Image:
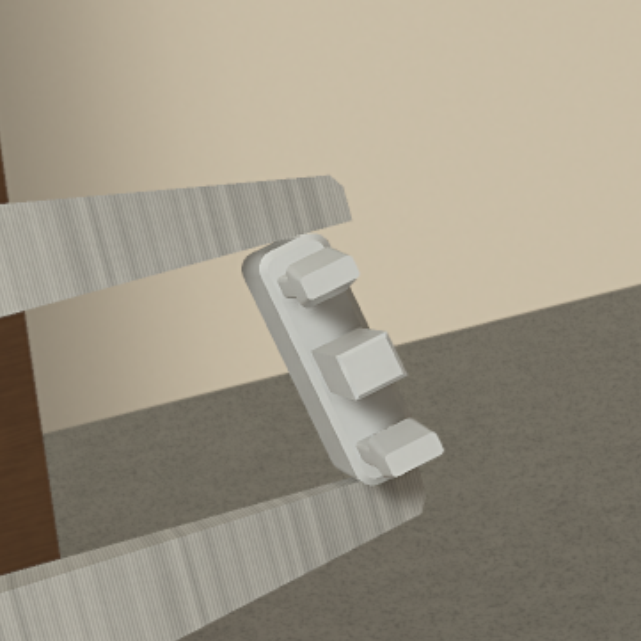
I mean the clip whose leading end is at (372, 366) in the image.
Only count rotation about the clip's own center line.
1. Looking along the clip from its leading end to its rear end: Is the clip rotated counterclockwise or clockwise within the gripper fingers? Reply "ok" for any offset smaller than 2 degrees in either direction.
Counterclockwise
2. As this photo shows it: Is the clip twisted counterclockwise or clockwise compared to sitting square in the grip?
Counterclockwise
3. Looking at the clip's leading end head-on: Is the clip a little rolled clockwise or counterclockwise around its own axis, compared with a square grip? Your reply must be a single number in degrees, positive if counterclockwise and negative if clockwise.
10
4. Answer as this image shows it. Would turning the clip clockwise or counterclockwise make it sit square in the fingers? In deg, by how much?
10 degrees clockwise
